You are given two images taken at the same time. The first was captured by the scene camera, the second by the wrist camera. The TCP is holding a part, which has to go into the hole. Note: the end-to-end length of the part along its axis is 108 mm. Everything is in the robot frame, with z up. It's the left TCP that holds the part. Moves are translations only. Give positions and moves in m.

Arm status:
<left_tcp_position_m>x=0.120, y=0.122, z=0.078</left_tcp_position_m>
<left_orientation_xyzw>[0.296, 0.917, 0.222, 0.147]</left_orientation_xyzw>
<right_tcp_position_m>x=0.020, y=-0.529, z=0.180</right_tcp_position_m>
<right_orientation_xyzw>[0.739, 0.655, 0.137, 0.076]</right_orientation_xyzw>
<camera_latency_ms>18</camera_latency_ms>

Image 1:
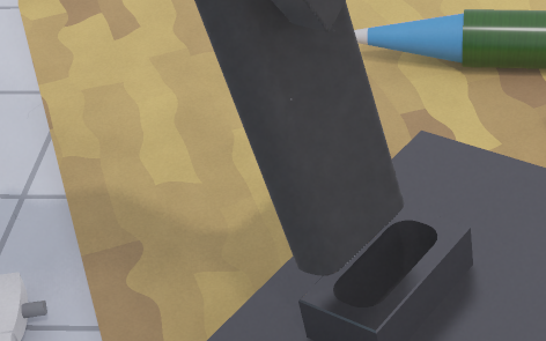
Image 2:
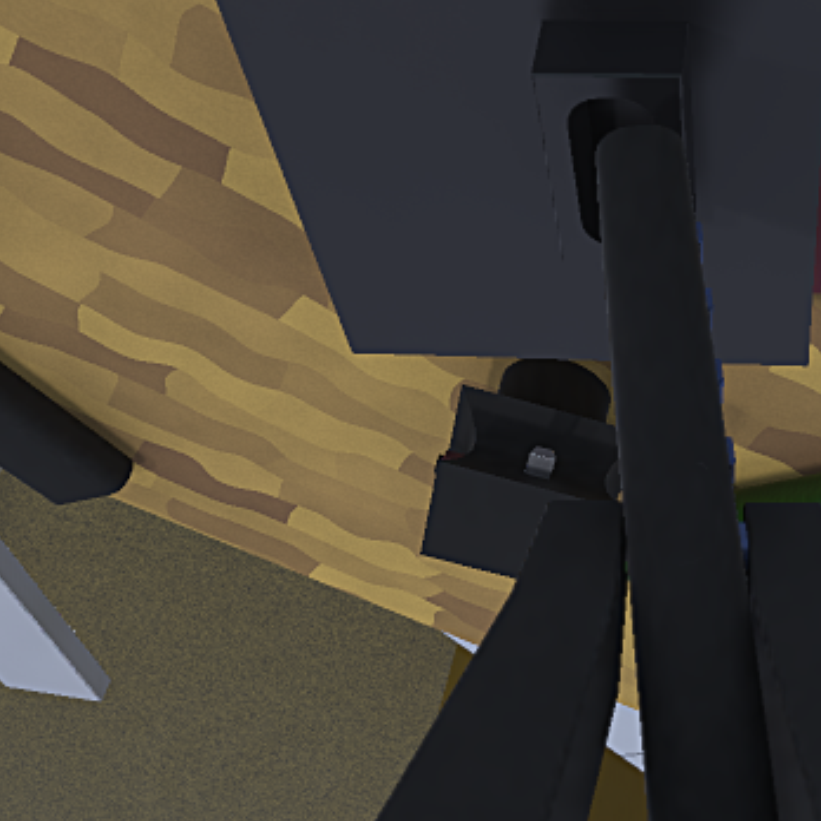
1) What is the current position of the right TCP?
x=0.020, y=-0.529, z=0.180
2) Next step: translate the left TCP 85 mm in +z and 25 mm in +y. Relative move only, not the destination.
x=0.000, y=0.025, z=0.085
